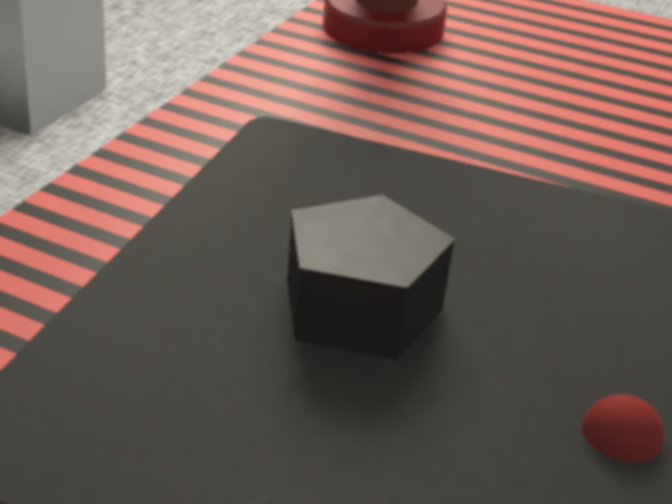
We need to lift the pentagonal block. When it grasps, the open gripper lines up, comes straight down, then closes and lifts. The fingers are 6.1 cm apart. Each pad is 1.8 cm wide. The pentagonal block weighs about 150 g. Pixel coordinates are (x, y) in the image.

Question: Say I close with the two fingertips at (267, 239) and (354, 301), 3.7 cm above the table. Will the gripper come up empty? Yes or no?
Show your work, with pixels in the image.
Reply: Way in: clear.
The fingers overlap it by 0.5 cm from their tips.
They meet a corner or a slope.
That's too steep for friction to hold.
Answer: Yes
